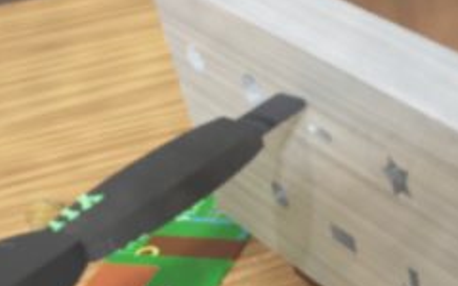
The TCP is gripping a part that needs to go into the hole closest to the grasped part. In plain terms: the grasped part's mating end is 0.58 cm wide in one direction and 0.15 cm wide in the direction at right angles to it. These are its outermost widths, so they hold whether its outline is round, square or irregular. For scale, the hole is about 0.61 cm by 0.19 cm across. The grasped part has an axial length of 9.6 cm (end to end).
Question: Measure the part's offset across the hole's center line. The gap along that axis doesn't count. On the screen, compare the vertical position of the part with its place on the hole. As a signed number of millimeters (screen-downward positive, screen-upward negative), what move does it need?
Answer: +6 mm

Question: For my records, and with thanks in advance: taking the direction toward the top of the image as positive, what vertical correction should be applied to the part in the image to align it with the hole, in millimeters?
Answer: -6 mm

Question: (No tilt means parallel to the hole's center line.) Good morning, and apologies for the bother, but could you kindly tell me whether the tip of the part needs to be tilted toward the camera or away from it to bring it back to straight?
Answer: Toward

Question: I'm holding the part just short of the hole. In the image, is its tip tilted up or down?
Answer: Up

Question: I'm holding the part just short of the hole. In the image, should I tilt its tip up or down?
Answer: Down

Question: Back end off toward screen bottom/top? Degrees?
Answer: Toward screen bottom, 7.6°
